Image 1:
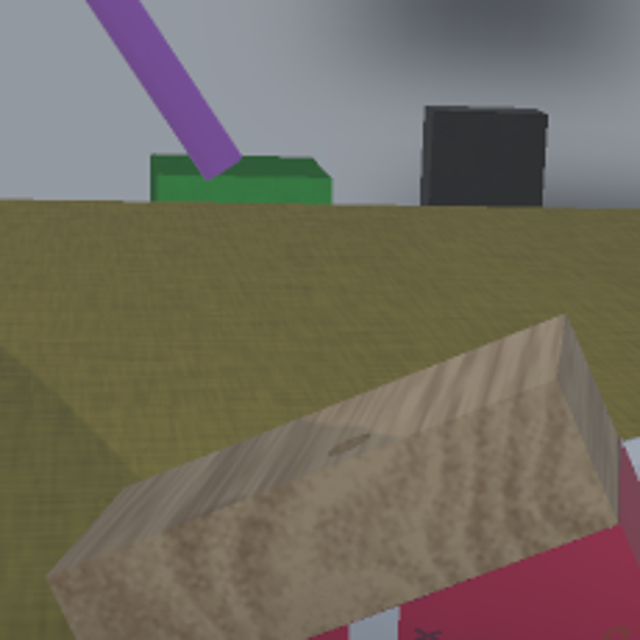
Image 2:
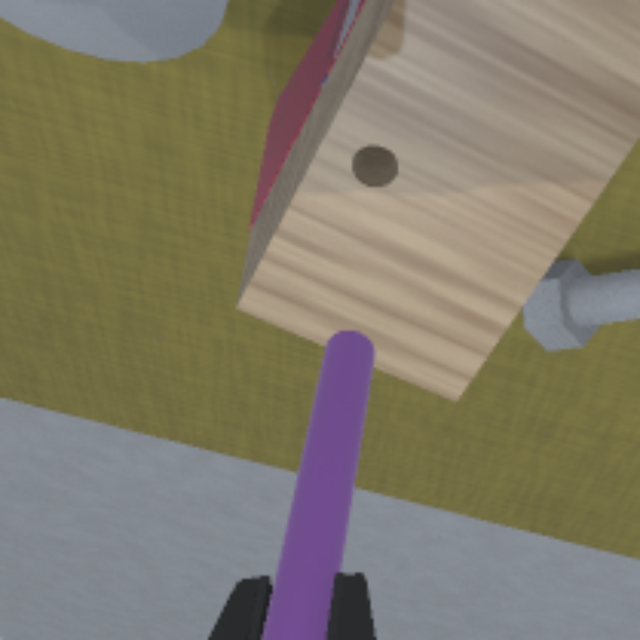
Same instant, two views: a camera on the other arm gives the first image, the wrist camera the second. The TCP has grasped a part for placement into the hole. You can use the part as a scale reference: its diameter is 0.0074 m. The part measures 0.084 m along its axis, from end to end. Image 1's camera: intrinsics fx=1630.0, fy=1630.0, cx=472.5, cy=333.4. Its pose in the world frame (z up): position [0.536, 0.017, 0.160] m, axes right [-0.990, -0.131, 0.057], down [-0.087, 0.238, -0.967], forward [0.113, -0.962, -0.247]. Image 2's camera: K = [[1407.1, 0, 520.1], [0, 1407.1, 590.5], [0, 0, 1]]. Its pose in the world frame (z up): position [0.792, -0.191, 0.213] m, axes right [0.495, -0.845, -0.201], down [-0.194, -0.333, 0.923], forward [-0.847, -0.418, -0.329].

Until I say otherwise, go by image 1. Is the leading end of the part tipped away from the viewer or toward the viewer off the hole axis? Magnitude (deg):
Away, 3°
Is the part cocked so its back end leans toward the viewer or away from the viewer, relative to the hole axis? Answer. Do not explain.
Toward
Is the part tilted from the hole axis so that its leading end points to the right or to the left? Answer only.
Right
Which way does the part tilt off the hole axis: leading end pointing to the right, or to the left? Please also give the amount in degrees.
Right, 9°
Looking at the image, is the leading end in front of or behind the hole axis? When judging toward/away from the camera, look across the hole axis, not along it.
In front
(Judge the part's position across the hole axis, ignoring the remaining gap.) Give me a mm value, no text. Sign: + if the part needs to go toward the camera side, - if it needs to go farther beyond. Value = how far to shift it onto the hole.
-1
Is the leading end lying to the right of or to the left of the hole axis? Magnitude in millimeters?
0 mm
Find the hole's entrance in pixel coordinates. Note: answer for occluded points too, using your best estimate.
(348, 444)
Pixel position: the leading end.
(224, 168)
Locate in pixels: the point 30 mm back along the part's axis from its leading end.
(120, 12)
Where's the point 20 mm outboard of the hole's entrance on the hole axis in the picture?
(301, 341)
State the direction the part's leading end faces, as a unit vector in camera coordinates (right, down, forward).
[0.52, 0.82, 0.26]
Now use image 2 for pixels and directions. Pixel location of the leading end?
(350, 352)
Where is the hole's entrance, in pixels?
(375, 166)
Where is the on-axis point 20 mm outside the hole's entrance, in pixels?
(369, 231)
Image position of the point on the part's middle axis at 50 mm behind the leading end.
(312, 551)
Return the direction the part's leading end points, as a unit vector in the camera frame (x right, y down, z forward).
[-0.01, -0.61, 0.79]
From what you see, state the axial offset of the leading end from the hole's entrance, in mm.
52 mm
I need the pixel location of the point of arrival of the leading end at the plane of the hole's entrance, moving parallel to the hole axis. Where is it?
(367, 167)
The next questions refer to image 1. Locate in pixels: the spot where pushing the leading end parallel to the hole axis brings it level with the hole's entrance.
(351, 445)
